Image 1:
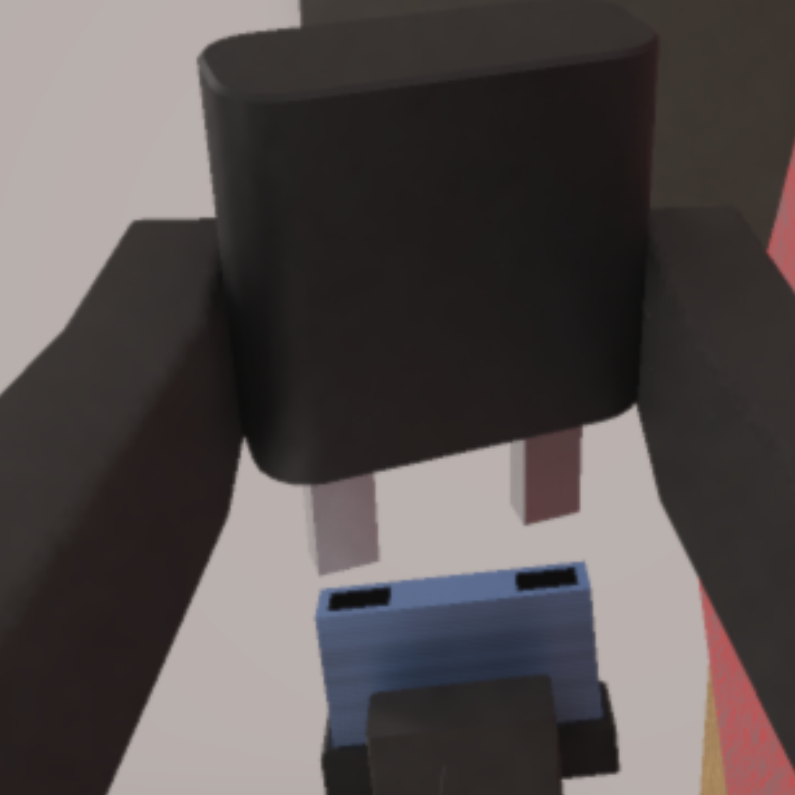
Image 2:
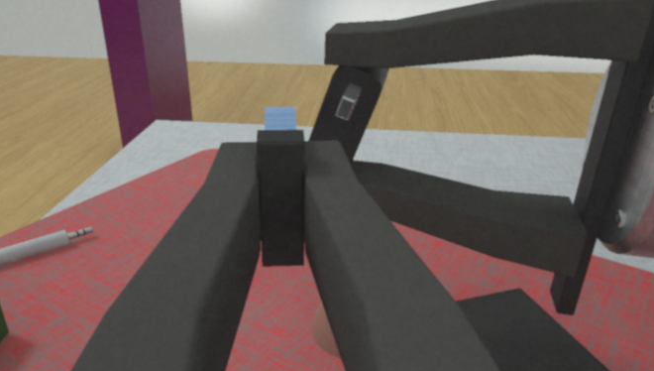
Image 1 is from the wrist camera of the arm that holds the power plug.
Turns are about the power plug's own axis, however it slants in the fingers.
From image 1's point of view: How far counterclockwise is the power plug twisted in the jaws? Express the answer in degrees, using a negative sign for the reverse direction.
+18

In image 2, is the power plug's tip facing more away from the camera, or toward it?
toward

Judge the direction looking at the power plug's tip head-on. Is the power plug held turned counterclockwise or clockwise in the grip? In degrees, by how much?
18° clockwise

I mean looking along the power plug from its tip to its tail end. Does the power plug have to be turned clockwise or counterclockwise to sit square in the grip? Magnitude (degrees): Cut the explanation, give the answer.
18° counterclockwise
